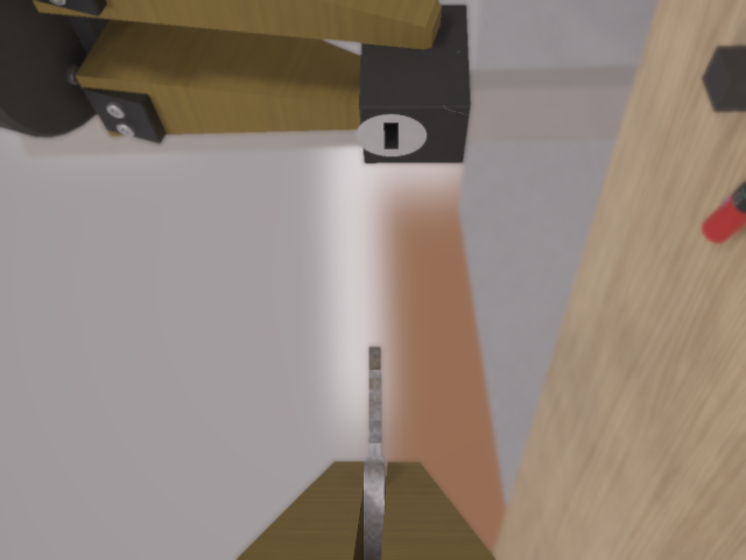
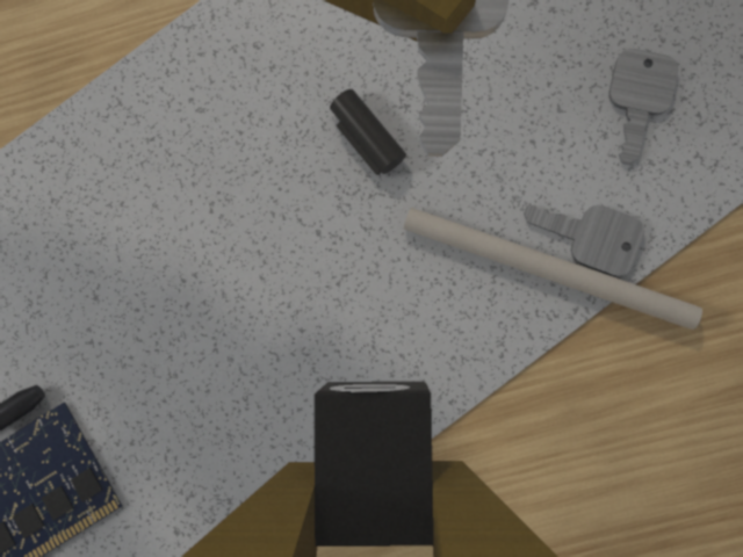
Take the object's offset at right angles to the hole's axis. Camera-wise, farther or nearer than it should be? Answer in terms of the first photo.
Farther
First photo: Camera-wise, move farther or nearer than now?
Nearer
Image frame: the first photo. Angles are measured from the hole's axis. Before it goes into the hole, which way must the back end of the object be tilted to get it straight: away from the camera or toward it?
The back end must be tilted 3° toward the camera.
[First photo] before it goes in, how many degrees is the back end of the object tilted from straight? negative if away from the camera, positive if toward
-3°
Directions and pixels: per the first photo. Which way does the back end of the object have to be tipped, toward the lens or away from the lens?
Toward the lens
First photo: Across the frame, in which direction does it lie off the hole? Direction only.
left
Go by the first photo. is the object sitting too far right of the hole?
no
